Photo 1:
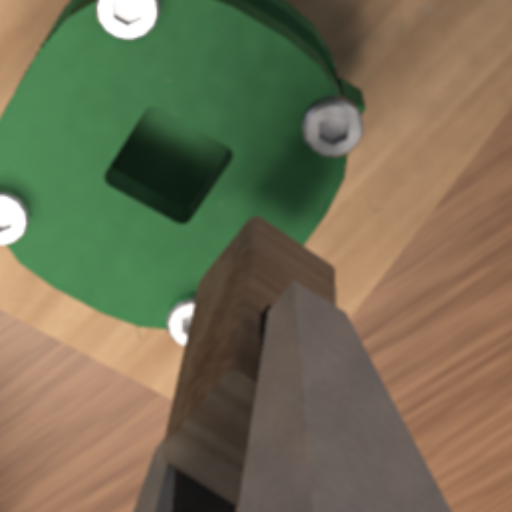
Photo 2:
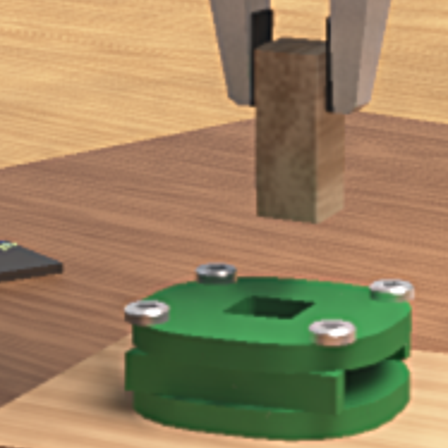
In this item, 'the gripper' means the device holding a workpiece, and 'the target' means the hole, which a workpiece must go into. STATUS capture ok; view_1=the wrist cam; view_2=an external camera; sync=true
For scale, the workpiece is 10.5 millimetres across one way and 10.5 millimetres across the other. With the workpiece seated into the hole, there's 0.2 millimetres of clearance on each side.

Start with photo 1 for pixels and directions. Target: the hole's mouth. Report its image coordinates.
(168, 166)
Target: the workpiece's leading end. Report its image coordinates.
(266, 278)
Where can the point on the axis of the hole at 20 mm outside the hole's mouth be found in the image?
(151, 262)
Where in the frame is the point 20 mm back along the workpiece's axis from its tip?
(252, 403)
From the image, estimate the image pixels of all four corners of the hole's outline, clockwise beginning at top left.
(149, 102), (237, 152), (185, 228), (99, 180)
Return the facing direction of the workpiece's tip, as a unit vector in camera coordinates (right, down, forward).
[0.08, -0.31, 0.95]
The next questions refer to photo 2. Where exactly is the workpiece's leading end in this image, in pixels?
(300, 211)
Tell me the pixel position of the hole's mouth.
(269, 307)
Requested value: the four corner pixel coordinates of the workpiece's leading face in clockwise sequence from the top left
(253, 216), (283, 198), (346, 206), (317, 224)
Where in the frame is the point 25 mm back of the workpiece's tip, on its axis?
(299, 48)
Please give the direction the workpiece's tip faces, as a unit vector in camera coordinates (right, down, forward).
[0.01, 0.96, 0.29]
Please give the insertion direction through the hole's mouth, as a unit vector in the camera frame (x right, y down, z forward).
[0.00, 0.97, 0.23]
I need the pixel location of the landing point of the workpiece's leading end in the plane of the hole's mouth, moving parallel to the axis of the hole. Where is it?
(300, 287)
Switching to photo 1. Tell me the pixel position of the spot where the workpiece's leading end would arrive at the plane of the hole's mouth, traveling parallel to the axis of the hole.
(265, 220)
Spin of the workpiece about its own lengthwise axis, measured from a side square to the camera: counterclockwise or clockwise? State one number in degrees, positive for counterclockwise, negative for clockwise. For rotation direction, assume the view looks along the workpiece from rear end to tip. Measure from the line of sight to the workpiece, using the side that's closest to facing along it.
-29.9
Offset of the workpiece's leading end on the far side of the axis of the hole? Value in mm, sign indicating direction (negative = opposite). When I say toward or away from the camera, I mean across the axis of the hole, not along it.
6
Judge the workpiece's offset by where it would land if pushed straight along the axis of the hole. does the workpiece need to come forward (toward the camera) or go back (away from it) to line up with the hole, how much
forward, 6 mm
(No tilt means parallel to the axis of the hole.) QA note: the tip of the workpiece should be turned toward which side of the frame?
Left
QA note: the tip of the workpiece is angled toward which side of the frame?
Right
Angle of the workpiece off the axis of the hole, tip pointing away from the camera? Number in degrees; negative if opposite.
0.6
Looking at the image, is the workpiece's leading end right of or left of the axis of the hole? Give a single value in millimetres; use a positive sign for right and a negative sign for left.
11
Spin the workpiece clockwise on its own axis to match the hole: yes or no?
No
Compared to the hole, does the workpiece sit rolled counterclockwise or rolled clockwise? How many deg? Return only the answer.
Clockwise, 3.2°
